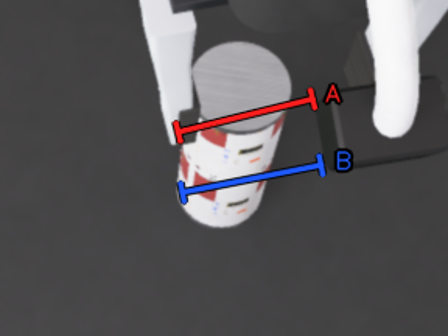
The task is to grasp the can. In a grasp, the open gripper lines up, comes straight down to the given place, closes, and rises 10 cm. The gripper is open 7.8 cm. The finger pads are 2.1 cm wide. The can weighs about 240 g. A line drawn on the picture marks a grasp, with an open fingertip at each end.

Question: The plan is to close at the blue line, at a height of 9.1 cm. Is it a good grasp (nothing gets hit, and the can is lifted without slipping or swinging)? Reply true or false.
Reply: false
